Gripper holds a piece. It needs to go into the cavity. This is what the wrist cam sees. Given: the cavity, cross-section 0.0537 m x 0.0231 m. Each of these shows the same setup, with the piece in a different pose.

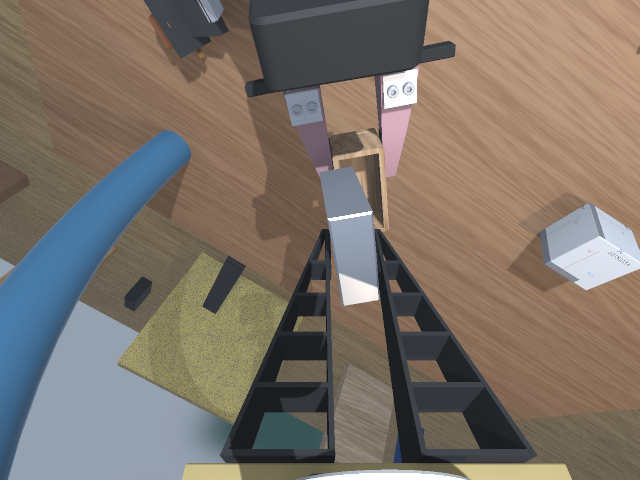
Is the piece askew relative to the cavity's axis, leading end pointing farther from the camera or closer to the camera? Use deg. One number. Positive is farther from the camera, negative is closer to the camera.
7
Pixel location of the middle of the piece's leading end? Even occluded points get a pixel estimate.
[341, 207]
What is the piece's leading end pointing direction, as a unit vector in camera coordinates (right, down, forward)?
[-0.06, -0.51, 0.86]

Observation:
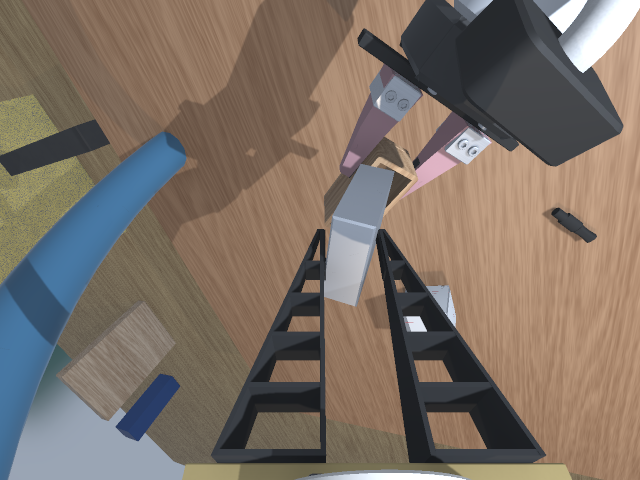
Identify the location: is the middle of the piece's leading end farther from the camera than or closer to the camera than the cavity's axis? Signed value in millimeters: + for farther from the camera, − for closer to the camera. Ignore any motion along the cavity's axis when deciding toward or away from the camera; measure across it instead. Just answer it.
-4.2
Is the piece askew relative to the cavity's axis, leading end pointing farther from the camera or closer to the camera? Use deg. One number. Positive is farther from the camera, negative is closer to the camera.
13
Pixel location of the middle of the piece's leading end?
[369, 205]
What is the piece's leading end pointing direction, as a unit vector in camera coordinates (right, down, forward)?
[0.30, -0.56, 0.77]

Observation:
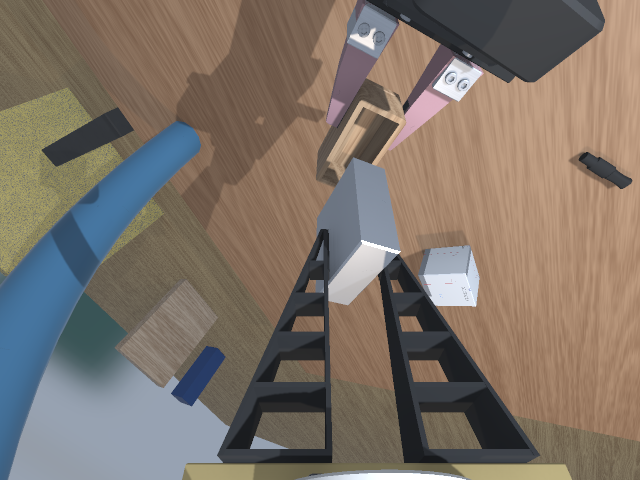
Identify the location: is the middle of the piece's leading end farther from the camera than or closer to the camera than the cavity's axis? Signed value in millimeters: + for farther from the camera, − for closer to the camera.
12.4
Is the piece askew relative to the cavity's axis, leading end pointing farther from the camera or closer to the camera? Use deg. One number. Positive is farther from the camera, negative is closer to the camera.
0
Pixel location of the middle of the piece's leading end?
[348, 194]
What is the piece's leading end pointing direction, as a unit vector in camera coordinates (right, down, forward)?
[0.01, -0.76, 0.65]

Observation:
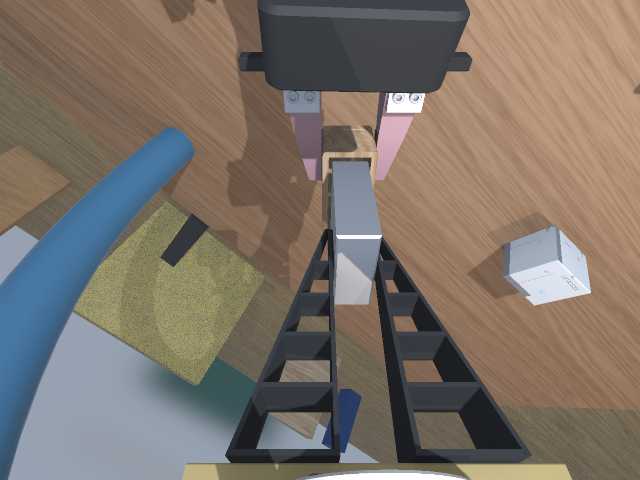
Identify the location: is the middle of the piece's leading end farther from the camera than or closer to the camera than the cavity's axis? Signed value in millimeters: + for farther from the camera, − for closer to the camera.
0.0
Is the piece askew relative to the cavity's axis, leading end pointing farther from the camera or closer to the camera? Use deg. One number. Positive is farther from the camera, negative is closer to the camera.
0
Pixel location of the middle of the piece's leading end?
[347, 197]
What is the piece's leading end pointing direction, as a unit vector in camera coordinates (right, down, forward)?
[0.00, -0.70, 0.71]

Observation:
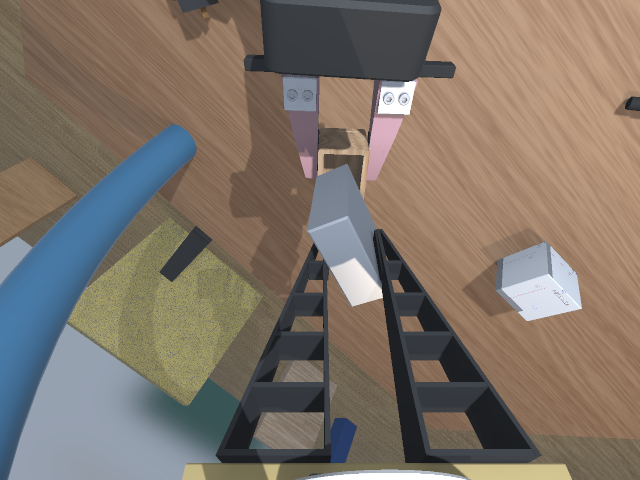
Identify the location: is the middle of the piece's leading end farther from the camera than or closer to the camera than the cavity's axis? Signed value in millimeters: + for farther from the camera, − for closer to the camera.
0.9
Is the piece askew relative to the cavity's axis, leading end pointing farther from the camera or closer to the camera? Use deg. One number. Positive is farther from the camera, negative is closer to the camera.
6
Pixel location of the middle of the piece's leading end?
[348, 204]
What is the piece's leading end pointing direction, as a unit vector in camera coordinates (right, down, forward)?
[0.06, -0.57, 0.82]

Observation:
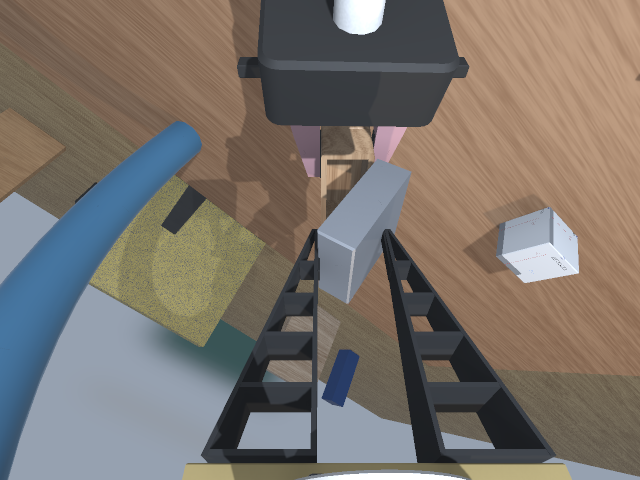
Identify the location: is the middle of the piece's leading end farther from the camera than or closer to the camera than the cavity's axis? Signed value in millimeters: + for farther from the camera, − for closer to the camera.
-3.7
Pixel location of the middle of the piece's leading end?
[387, 198]
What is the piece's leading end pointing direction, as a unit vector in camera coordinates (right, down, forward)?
[0.55, -0.67, 0.51]

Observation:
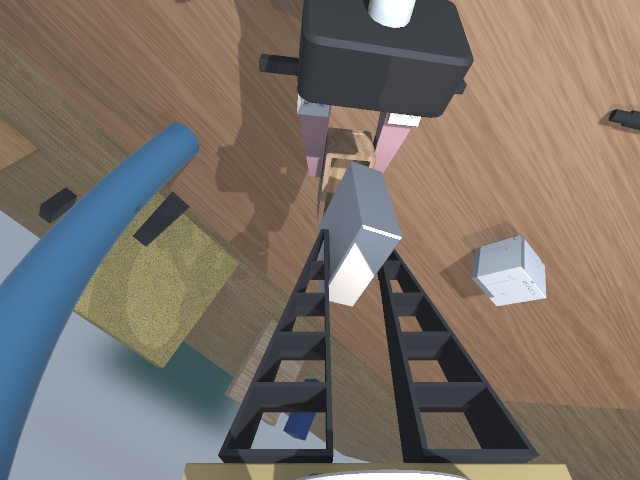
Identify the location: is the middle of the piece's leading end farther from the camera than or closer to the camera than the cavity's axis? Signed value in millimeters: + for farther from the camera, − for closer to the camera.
-8.1
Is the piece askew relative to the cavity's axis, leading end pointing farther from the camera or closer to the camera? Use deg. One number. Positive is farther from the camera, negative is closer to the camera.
6
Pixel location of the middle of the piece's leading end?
[347, 200]
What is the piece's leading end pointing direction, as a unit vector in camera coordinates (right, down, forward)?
[-0.01, -0.64, 0.76]

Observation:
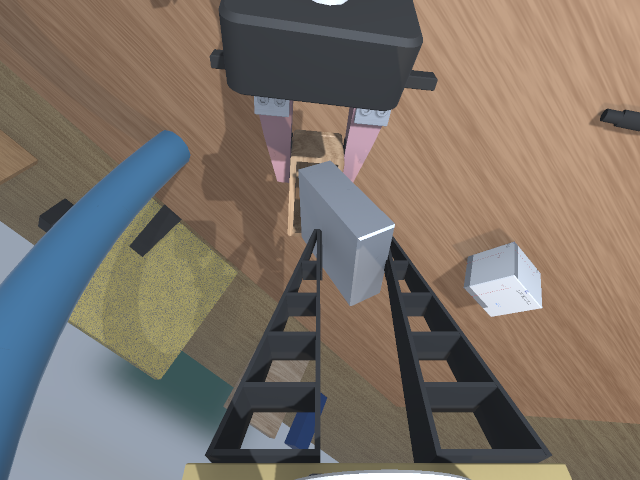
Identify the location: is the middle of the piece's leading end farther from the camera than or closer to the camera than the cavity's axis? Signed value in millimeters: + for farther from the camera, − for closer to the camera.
-4.2
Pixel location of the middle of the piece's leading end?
[314, 200]
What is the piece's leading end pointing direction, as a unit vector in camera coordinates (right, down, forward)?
[-0.47, -0.63, 0.62]
